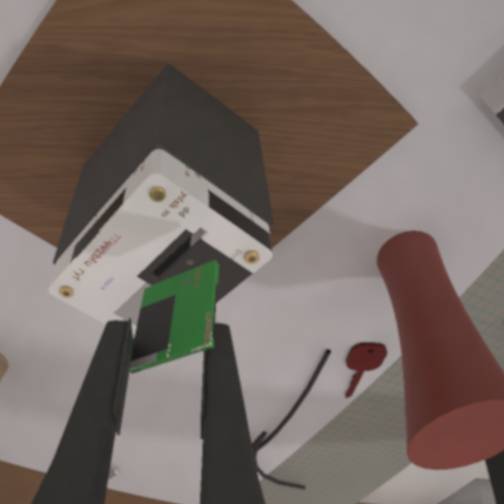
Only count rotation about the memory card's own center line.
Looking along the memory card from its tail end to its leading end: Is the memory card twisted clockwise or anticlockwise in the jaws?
anticlockwise

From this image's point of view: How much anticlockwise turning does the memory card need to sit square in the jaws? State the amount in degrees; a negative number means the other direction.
-30

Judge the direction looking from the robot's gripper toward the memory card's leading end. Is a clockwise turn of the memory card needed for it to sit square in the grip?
yes

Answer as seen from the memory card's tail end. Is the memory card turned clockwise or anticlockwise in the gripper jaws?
anticlockwise
